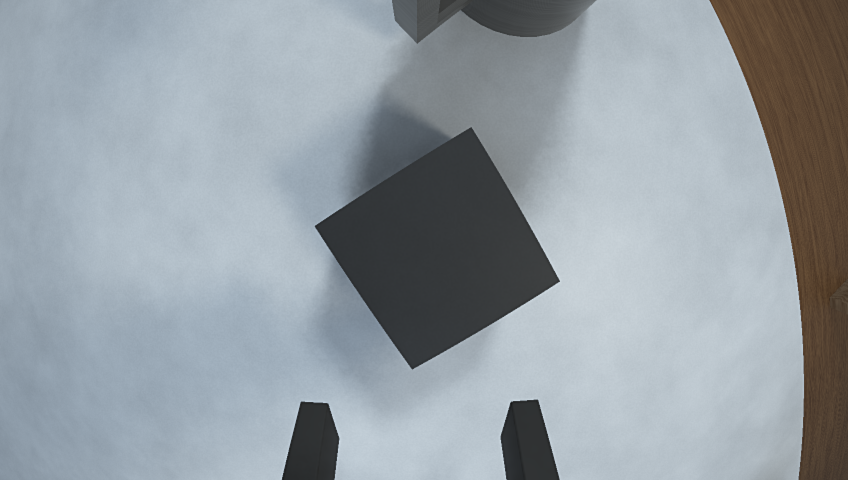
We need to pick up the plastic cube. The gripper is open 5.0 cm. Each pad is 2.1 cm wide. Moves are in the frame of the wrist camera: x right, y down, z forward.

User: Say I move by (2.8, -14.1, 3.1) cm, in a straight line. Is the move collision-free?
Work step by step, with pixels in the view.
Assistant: Path of the gripper's tip: (419, 424) to (492, 13)
Height above the table: 6.3 cm to 1.0 cm
After 3.4 cm, a finger hits the plastic cube at (527, 301).
Answer: No.
